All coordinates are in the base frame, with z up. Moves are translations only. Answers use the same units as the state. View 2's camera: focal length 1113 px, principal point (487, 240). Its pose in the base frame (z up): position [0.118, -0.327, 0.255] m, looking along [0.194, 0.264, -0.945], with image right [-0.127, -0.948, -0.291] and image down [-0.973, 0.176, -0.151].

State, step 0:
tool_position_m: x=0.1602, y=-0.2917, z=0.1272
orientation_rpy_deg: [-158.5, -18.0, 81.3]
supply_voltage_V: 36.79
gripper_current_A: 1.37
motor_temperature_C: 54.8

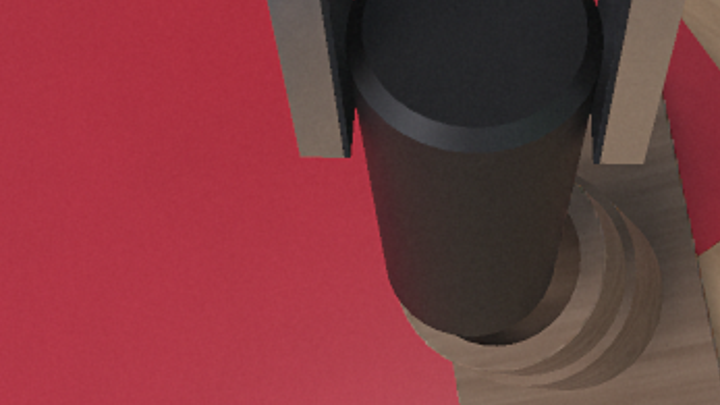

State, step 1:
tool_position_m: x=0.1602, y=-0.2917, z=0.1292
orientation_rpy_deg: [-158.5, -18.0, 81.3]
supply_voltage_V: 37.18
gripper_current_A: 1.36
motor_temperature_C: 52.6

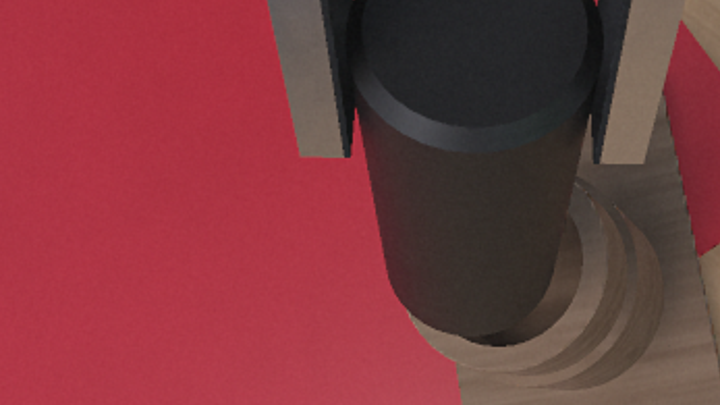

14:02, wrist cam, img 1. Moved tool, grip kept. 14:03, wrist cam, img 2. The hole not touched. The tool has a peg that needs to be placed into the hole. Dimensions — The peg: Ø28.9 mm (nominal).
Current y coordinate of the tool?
-0.2917 m
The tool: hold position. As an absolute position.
x=0.1602, y=-0.2917, z=0.1292
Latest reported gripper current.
1.36 A
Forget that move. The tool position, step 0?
x=0.1602, y=-0.2917, z=0.1272
